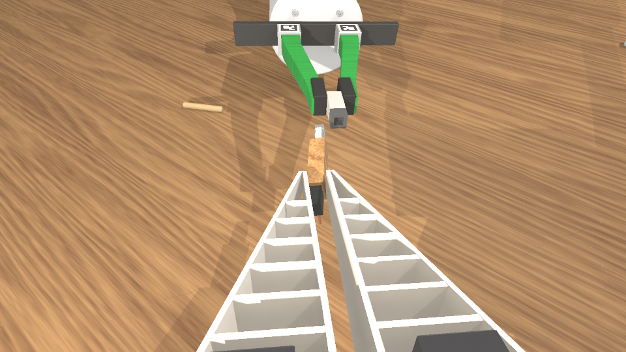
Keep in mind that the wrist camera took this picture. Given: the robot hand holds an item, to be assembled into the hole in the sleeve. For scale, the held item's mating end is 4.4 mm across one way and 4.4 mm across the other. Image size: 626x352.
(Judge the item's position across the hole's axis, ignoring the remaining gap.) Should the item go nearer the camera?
No
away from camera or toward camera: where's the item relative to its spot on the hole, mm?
toward camera, 3.1 mm
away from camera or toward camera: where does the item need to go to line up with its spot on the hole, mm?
away from camera, 3.1 mm
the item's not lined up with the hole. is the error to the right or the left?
to the left
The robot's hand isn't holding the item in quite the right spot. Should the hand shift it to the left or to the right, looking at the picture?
It should shift it to the right.
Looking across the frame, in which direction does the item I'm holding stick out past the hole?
To the left.
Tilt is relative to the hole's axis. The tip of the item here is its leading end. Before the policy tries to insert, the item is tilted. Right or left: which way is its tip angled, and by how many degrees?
Right, 8 degrees
